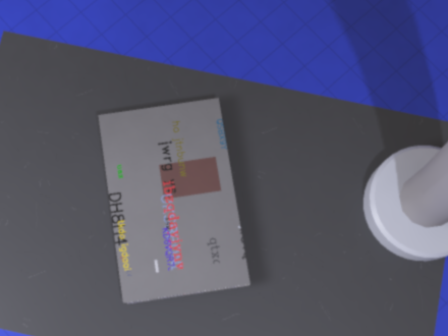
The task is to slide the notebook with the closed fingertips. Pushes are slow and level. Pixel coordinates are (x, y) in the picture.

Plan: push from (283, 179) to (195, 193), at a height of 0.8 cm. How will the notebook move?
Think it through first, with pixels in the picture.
In the picture, it goes mostly left.
The center of mass is at (172, 199).
The push's line passes through the center of mass.
Pushing left, through the center of mass, slides it with almost no turn.
Answer: It slides along with almost no turn.
